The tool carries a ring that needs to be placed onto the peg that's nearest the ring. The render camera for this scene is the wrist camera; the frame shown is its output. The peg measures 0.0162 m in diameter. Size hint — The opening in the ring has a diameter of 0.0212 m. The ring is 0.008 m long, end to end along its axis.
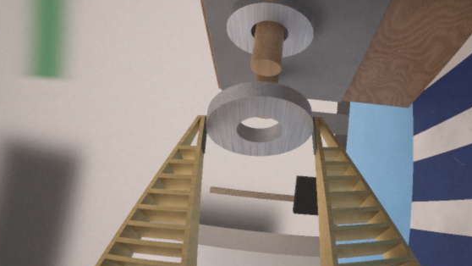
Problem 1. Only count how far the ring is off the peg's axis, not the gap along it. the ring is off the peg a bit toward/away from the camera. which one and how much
toward, 3.9 mm

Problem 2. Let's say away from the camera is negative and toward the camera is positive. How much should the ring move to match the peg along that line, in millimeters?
-3.9 mm

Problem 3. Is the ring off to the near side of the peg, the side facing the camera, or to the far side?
near

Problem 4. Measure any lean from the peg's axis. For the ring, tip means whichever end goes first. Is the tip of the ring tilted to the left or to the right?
The tip is tilted to the left.

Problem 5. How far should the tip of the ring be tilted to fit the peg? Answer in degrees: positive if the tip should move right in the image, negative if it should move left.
+5°

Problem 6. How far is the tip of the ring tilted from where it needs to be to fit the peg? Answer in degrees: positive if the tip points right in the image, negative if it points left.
-5°

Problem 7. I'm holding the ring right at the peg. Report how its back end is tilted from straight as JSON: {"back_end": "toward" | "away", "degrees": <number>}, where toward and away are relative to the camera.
{"back_end": "toward", "degrees": 12}

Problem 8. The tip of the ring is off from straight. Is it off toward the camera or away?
away

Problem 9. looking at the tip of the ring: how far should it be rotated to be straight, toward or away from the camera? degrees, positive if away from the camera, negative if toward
-12°
